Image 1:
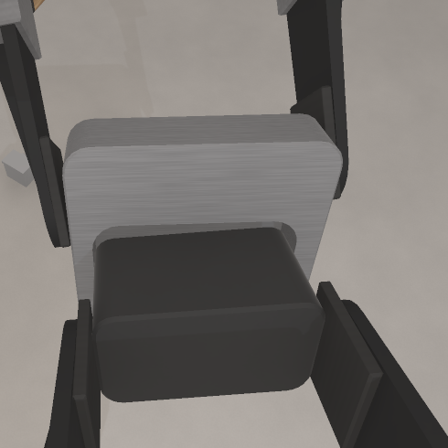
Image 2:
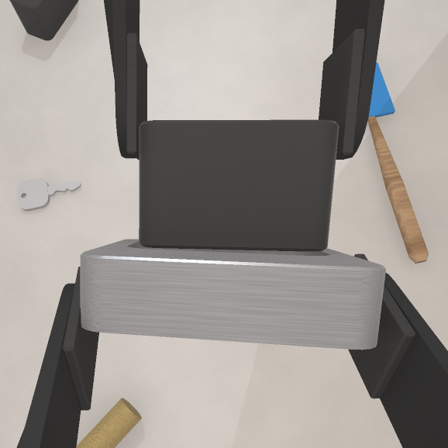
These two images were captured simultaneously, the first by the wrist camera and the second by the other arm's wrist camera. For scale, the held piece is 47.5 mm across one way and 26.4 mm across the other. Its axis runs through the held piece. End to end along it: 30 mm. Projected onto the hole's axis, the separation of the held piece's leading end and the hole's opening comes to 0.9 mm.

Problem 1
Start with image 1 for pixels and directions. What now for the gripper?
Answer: Tilt the held piece's back end 2.2° away from the camera, pivoting on its leading end. Roll it 2.5° clockwise, as seen from its back end. Then slide it straight in.
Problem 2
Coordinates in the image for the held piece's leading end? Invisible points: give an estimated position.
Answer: (189, 274)
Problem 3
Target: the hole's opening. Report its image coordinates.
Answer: (192, 272)
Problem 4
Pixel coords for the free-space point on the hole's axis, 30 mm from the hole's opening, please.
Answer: (209, 359)
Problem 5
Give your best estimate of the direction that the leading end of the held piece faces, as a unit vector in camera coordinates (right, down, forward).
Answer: [-0.05, -0.65, 0.76]
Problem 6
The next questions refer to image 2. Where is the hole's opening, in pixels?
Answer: (224, 247)
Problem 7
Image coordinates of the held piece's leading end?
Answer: (228, 243)
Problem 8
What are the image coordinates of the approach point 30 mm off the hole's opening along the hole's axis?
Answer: (231, 133)
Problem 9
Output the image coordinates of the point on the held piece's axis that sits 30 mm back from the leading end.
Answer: (233, 129)
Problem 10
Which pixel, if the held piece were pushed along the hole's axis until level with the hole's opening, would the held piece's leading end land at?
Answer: (228, 247)
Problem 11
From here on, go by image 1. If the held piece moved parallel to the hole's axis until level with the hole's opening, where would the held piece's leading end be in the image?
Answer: (188, 272)
